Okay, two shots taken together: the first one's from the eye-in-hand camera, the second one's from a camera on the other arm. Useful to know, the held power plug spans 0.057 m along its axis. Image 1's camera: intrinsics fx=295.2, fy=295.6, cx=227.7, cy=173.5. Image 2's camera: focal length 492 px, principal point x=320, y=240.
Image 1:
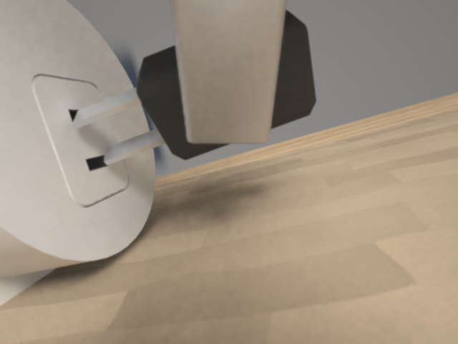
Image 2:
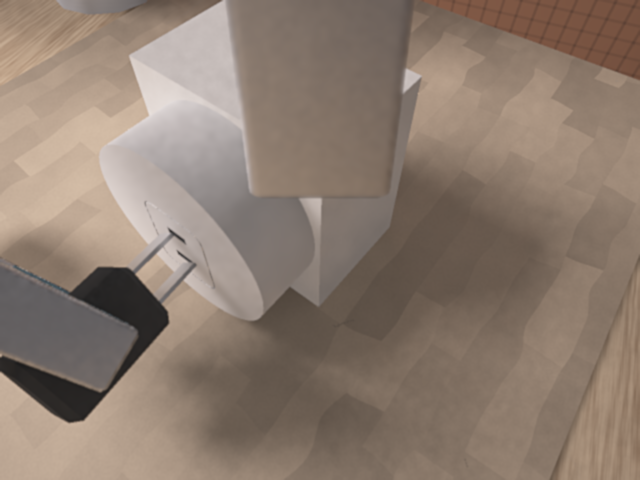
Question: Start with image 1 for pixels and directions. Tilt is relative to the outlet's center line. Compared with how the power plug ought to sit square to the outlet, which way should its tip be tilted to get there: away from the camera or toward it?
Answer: Away from the camera

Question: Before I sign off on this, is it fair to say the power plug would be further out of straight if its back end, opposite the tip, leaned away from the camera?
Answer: Yes

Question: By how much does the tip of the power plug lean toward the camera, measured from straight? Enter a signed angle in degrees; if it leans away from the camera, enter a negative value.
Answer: 9.1°

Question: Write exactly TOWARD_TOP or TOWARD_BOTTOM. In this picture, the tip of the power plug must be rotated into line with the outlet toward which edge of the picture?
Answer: TOWARD_TOP

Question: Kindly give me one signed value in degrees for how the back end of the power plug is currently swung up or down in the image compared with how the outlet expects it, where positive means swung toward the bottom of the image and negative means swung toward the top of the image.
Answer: -3.6°

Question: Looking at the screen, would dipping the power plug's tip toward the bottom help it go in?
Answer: No

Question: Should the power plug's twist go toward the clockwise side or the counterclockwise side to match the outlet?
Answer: clockwise
